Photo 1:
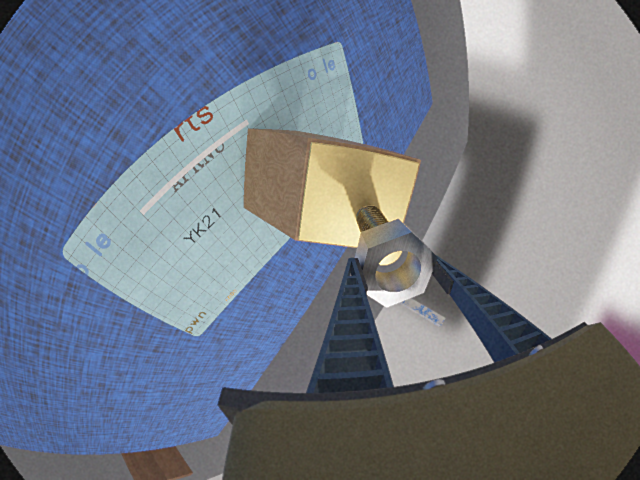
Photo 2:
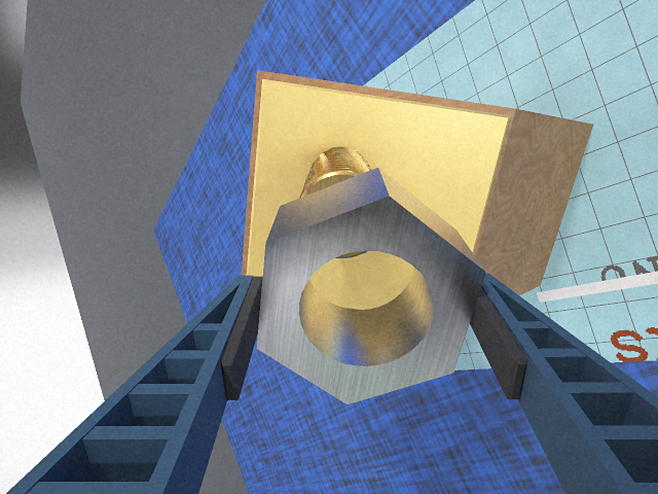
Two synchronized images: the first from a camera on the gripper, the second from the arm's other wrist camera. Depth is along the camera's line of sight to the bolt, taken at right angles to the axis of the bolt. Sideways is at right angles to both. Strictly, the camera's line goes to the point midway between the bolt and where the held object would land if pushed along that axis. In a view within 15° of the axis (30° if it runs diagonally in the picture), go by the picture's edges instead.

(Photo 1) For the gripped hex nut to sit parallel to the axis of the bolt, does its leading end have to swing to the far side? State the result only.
No
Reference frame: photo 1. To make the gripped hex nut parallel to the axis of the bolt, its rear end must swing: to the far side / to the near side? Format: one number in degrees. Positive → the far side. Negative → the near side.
4
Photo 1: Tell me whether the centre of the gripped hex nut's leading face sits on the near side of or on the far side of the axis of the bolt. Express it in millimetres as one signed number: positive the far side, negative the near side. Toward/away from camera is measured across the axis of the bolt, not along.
-7.8
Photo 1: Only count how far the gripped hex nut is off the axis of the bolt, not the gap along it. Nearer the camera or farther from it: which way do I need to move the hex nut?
Farther from it.
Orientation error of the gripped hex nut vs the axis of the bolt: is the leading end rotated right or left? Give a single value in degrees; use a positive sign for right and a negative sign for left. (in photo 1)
-2
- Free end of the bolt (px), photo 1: x=386, y=250
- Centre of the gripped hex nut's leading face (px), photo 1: x=388, y=254
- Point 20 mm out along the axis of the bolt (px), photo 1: x=395, y=268
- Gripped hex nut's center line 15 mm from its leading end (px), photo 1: x=395, y=267
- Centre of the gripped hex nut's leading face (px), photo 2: x=360, y=263
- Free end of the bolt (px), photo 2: x=342, y=217
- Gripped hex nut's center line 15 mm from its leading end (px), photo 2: x=364, y=297
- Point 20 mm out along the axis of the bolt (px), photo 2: x=343, y=242
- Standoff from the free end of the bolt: 15.2 mm
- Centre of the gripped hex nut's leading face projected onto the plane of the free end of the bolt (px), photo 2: x=357, y=241
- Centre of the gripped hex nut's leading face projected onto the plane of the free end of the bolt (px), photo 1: x=381, y=241
